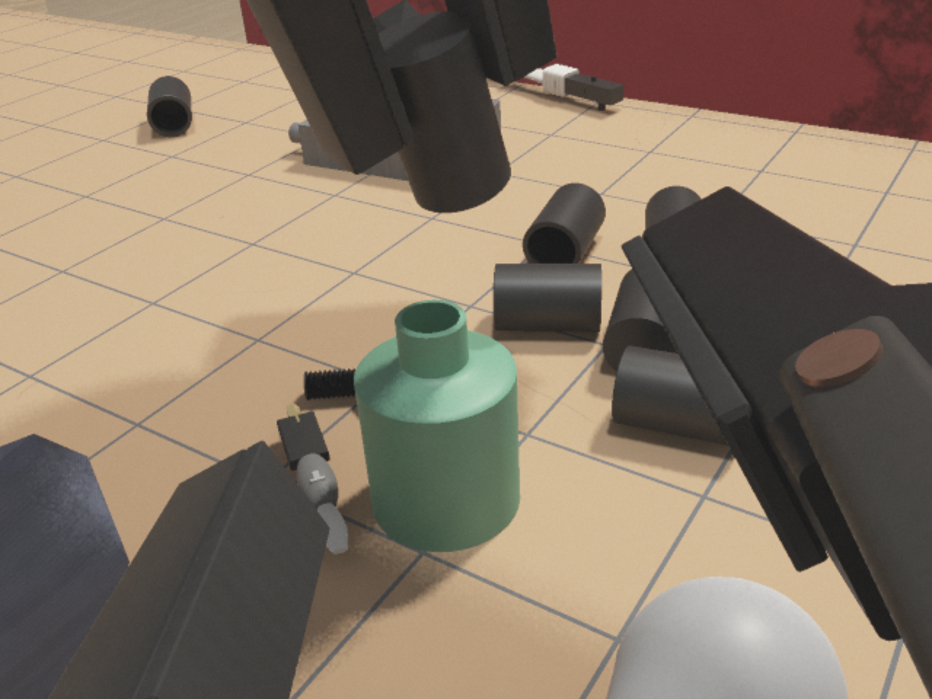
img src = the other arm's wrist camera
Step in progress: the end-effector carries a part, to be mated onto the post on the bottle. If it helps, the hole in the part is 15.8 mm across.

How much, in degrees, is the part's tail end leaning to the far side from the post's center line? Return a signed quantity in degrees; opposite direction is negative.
-8.0

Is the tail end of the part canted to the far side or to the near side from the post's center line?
Near side

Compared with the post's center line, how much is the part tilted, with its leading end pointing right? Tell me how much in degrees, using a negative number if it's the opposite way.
12.8

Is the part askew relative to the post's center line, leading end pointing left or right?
Right

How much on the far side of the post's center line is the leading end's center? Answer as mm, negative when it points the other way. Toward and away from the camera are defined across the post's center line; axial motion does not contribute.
8

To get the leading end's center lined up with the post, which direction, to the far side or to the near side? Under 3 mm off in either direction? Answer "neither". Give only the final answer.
Near side

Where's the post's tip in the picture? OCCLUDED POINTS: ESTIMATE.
(430, 317)

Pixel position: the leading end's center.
(462, 183)

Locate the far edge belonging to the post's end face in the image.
(429, 299)

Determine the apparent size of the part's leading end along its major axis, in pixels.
100 px

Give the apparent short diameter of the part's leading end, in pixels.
52 px

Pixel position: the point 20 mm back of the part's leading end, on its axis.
(433, 91)

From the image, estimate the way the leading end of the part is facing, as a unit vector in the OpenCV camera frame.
[0.26, 0.71, 0.65]

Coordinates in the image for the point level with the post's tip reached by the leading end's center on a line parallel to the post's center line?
(469, 293)

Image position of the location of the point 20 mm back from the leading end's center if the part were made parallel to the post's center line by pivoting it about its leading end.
(456, 81)

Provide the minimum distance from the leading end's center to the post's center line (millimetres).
12 mm
